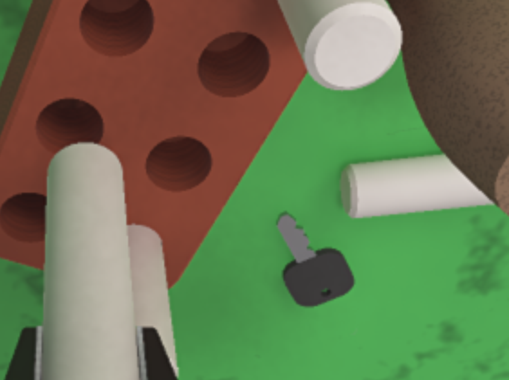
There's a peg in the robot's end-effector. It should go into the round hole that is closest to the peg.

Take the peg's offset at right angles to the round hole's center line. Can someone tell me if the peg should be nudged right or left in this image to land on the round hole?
It should be nudged left.
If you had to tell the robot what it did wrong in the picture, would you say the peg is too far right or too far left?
I'd say it's too far right.
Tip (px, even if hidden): (84, 170)
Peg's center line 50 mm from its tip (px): (88, 308)
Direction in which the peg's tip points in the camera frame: [0.00, -0.65, 0.76]
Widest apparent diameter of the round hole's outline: 68 px
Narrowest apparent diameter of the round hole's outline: 59 px
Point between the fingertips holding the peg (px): (89, 333)
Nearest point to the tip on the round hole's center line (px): (69, 187)
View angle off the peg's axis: 34 deg
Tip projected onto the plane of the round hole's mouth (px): (83, 112)
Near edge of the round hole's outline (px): (69, 98)
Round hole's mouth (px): (69, 128)
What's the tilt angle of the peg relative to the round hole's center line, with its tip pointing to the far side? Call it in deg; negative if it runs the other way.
0
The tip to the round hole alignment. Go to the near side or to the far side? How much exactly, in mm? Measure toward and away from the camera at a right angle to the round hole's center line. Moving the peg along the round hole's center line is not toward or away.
Far side, 5.0 mm
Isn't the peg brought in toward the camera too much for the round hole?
Yes
